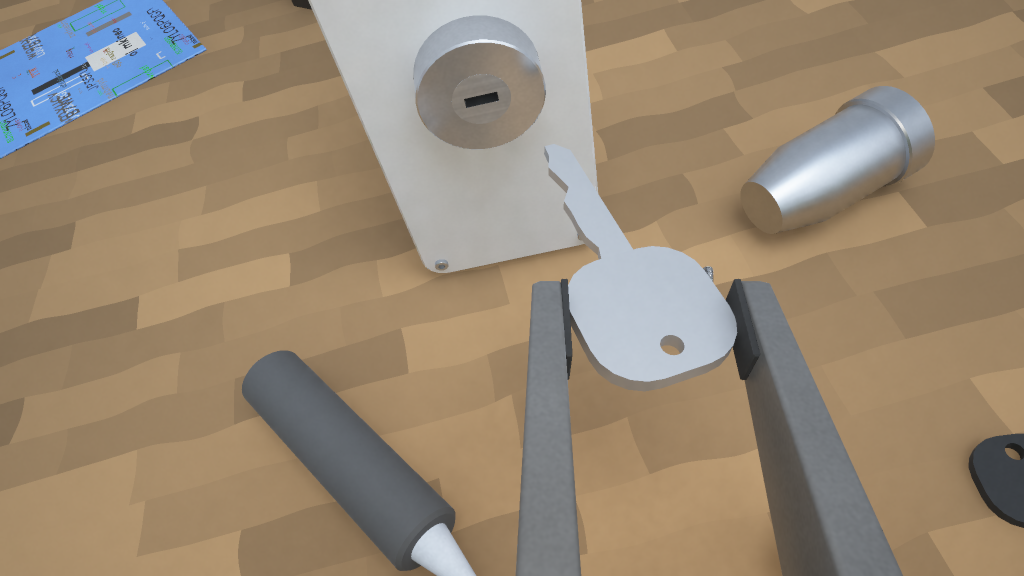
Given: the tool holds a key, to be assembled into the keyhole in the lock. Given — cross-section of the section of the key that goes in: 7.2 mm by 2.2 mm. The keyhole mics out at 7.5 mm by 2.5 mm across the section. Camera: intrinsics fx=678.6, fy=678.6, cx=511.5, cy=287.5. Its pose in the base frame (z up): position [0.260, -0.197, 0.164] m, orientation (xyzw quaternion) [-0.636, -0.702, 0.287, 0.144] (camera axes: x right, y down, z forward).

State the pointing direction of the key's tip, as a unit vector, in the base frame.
[-0.88, -0.48, 0.04]
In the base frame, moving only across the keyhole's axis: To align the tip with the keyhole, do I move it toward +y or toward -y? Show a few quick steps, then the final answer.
Move to the right ≈ -12.1 mm, along [-0.28, 0.96, 0.00]
Move away from the viewer ≈ -5.4 mm, along [0.00, 0.00, -1.00]
y: -12.1 × 0.96 + -5.4 × 0.0 = -11.6 mm
Final answer: -y
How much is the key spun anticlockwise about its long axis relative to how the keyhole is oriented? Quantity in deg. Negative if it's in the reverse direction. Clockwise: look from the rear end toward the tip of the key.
-9
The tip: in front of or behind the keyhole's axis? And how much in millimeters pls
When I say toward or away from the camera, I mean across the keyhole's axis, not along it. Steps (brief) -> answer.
Tip at (549,149), keyhole at (481,99)
Gap along the axis ≈ 14.3 mm
Pushed straight in, it lands at (538,107)
Its miss has a component of 19.7 px away from the viewer
Scale that way ≈ 3.66 px/mm
Offset = 19.7 / 3.66 = 5.4 mm
Final answer: 5.4 mm behind
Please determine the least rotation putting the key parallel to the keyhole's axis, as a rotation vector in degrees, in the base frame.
[1, -2, -12]
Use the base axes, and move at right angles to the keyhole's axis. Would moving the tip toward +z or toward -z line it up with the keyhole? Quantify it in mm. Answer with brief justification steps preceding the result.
Move to the right ≈ -12.1 mm, along [-0.28, 0.96, 0.00]
Move away from the viewer ≈ -5.4 mm, along [0.00, 0.00, -1.00]
z: -12.1 × 0.0 + -5.4 × -1.0 = 5.4 mm
Final answer: 5.4 mm +z
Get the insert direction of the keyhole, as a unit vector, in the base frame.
[-0.96, -0.28, 0.00]
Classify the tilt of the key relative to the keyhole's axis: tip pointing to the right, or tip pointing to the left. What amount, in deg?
12° left
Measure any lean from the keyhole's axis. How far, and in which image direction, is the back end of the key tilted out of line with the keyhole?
12° to the right
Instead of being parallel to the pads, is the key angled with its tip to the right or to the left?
left
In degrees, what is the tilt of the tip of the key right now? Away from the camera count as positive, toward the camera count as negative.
-2°
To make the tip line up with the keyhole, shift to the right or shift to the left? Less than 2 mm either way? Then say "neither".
left
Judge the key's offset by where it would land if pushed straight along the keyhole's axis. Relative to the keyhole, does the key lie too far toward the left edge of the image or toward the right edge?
It lies too far toward the right edge.
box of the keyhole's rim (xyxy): [463, 91, 499, 107]
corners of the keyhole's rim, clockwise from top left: (463,98), (497,91), (499,100), (466,107)
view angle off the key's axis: 46°
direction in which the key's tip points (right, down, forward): [-0.35, -0.74, 0.57]
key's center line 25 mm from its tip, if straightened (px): (570,235)
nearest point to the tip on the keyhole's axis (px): (488,142)
